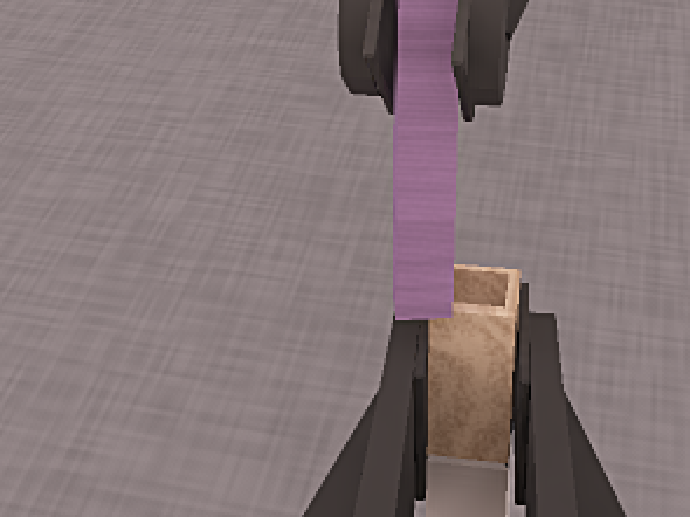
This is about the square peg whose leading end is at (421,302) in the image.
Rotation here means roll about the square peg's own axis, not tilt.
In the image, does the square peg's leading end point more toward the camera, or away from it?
away

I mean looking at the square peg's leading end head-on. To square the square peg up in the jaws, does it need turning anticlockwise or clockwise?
anticlockwise

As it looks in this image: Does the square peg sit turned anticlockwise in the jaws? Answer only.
yes
